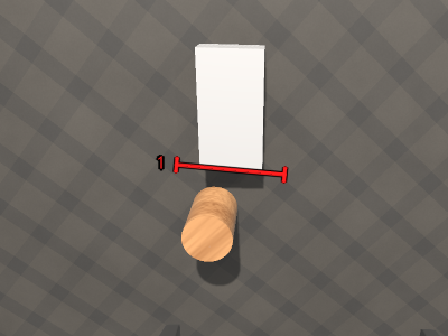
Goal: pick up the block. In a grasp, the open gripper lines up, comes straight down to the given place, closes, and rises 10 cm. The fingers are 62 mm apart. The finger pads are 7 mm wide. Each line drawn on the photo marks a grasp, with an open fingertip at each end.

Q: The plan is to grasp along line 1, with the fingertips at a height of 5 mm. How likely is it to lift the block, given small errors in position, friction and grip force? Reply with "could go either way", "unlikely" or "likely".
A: unlikely
